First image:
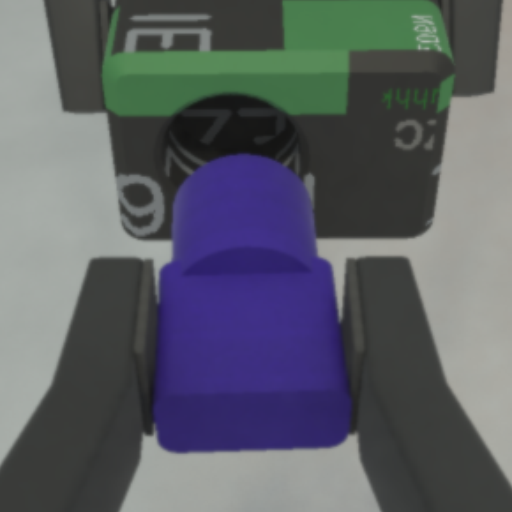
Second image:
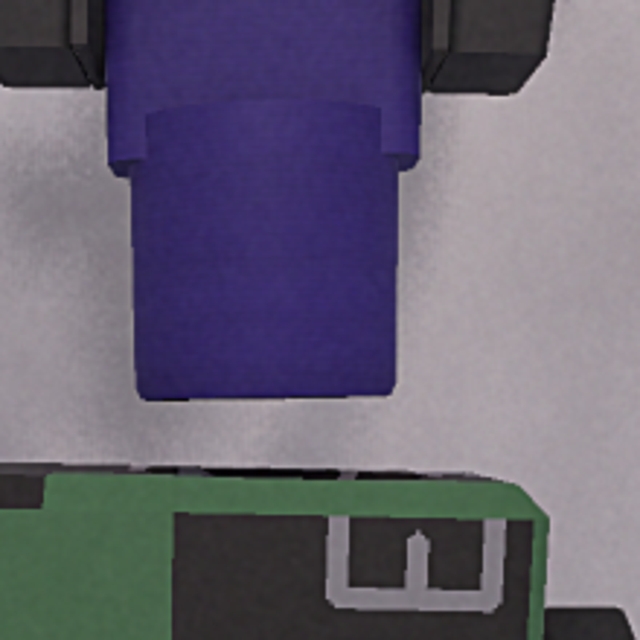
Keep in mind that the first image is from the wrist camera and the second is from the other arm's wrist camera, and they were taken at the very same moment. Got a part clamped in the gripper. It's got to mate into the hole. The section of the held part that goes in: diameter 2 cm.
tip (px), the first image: [242, 209]
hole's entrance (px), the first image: [231, 159]
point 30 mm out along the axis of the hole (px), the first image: [228, 302]
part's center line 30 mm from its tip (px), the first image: [249, 360]
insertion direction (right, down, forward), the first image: [-0.01, -0.72, 0.70]
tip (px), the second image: [265, 398]
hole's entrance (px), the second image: [284, 473]
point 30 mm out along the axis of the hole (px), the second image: [296, 47]
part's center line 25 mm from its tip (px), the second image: [262, 53]
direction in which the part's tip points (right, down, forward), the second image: [0.02, 0.98, 0.18]
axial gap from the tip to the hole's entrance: 5.5 mm
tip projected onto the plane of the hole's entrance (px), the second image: [263, 471]
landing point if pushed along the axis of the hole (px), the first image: [242, 185]
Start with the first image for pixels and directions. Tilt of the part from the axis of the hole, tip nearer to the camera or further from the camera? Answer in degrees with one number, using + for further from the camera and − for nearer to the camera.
0
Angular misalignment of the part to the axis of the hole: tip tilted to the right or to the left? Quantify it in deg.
left, 2 deg
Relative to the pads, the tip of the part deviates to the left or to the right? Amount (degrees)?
left, 2 deg
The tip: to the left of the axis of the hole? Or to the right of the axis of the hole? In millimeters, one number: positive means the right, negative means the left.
1.6
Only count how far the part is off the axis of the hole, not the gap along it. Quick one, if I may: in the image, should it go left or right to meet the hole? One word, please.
left
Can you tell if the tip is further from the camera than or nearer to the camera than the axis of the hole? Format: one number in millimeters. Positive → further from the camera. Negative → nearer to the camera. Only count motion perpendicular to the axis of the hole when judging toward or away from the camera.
4.7
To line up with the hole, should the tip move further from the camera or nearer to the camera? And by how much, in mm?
nearer, 4.7 mm
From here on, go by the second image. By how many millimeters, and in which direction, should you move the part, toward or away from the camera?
4.7 mm toward the camera
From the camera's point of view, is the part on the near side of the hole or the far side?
The far side.
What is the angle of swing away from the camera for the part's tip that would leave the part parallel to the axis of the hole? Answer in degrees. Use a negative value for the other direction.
0
